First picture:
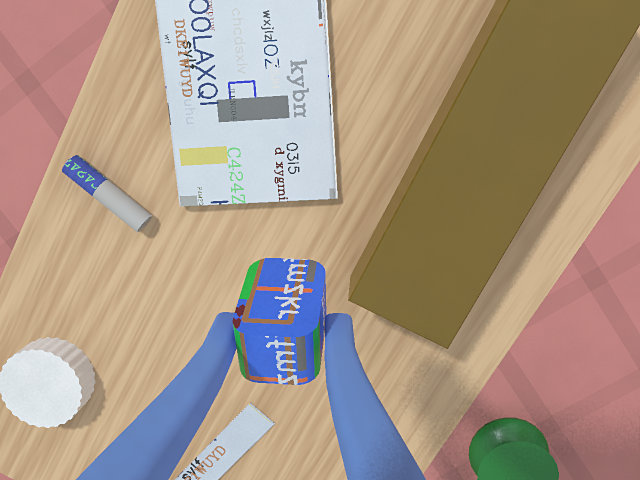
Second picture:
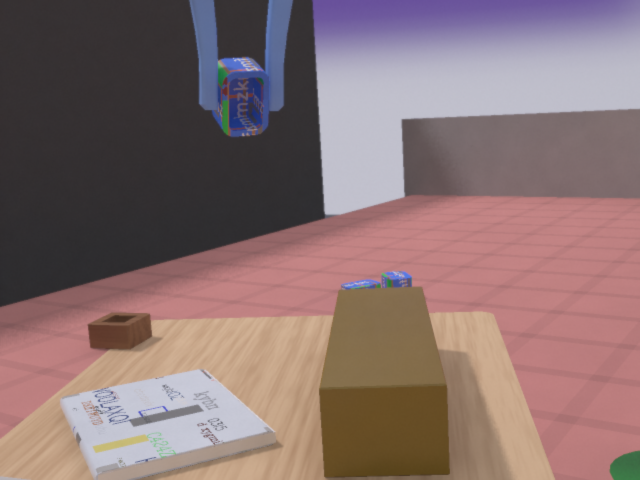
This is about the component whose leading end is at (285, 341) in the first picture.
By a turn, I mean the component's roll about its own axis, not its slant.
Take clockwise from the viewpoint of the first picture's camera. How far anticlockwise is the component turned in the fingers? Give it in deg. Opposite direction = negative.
-4.8
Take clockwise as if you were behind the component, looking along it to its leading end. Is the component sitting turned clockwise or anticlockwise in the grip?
clockwise
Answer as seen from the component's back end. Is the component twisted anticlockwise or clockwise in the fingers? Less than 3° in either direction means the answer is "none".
clockwise
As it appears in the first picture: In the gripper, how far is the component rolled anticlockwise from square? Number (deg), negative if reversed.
-4.8
